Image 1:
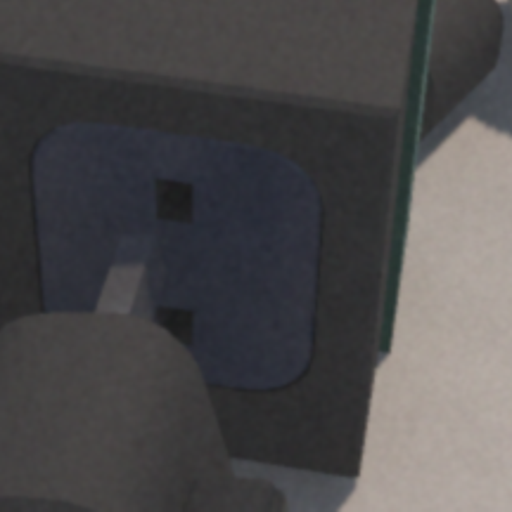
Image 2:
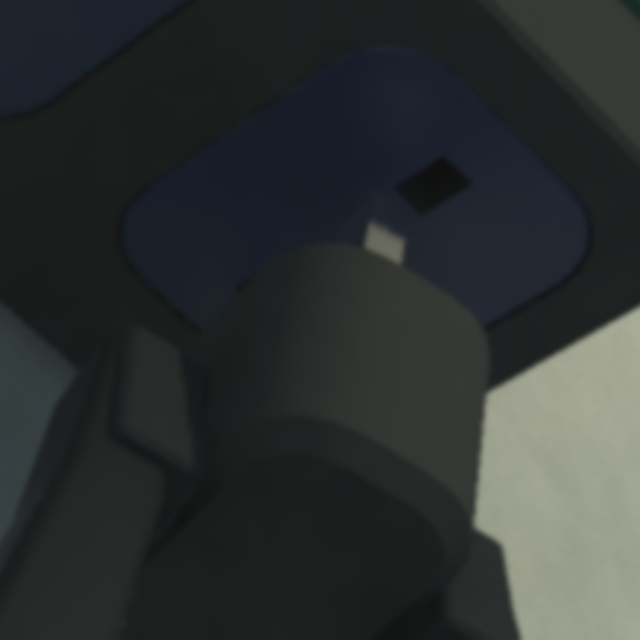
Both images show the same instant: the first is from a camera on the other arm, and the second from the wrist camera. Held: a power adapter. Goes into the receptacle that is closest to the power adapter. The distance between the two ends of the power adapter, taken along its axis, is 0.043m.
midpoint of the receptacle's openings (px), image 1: (175, 266)
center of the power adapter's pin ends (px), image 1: (167, 315)
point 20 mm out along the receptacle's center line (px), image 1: (133, 401)
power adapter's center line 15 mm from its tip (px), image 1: (136, 417)
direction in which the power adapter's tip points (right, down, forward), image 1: [0.18, -0.58, 0.80]
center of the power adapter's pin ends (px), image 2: (311, 282)
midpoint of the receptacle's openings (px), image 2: (350, 238)
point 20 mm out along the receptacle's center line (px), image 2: (325, 373)
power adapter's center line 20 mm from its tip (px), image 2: (282, 422)
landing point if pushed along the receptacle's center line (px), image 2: (316, 258)
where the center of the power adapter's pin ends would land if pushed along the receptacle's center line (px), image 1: (174, 291)

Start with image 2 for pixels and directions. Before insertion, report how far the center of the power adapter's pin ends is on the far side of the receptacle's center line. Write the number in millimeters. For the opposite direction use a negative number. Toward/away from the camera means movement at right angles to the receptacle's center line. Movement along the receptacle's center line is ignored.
3.6

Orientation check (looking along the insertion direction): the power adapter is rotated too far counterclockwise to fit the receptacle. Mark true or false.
True

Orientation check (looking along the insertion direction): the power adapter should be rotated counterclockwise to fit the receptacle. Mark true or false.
False

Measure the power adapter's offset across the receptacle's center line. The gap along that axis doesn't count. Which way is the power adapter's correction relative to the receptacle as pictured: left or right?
Right

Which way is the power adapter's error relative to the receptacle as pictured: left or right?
Left

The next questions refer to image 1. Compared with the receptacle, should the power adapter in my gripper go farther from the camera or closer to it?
It should go closer to the camera.

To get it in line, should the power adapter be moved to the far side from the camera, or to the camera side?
To the camera side, 4.6 mm.
